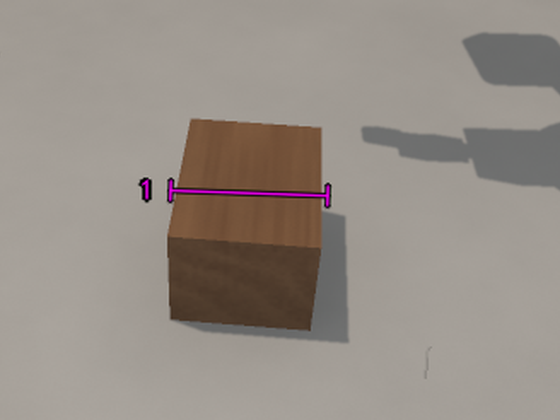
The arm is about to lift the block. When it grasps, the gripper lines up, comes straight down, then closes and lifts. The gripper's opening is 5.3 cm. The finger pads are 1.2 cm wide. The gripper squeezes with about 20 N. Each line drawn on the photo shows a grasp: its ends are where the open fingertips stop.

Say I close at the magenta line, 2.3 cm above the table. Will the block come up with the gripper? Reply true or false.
true
